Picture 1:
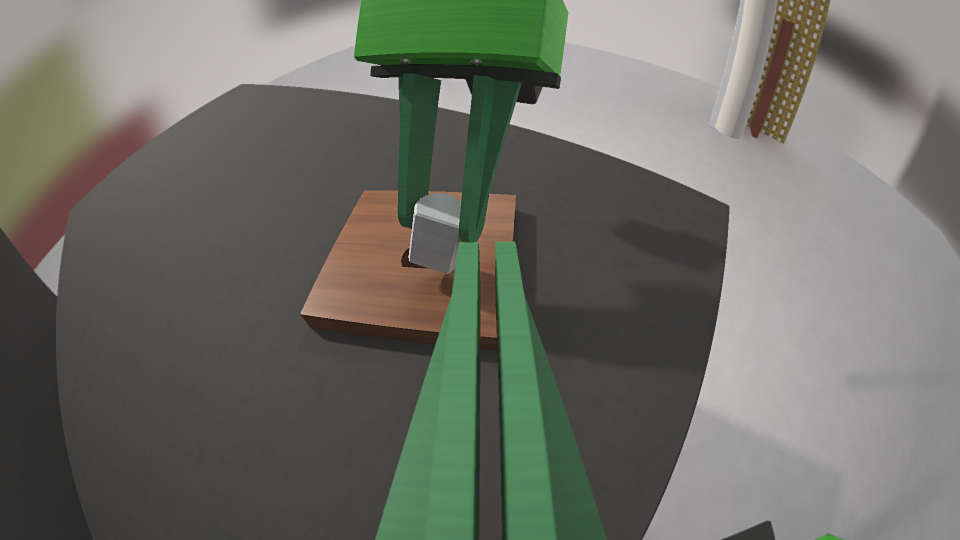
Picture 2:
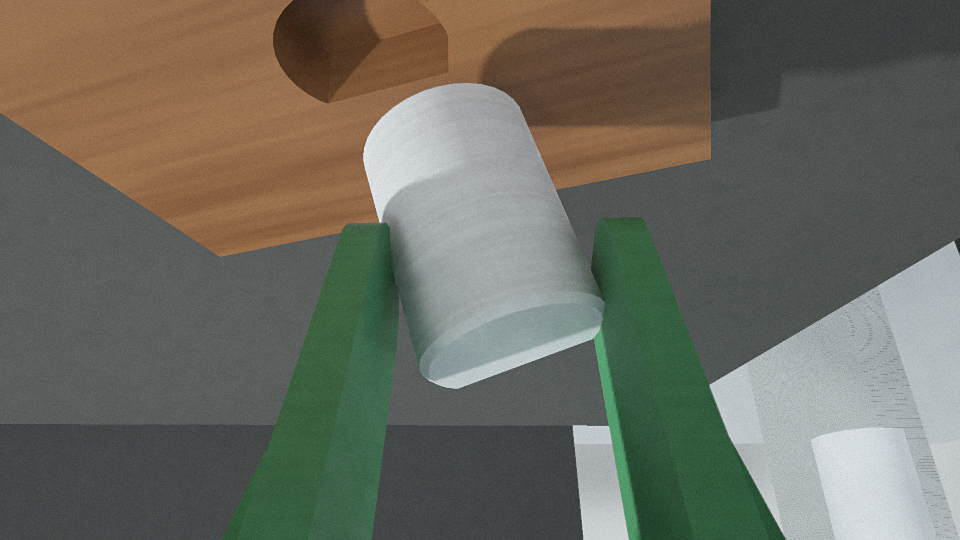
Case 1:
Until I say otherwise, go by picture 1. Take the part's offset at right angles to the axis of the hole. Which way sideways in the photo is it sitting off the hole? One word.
right
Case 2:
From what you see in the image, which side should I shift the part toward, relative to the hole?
The left
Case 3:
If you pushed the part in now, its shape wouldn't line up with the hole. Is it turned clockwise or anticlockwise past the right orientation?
It's turned clockwise past it.
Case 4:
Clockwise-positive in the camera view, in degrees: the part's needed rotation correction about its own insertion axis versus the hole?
-5°
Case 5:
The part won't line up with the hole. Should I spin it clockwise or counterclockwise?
Spin it 5° counterclockwise.
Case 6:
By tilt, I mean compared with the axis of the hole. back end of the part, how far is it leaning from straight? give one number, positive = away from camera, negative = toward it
-7°
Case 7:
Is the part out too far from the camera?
No
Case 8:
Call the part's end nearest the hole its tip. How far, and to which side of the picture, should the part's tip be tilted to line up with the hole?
14° to the right
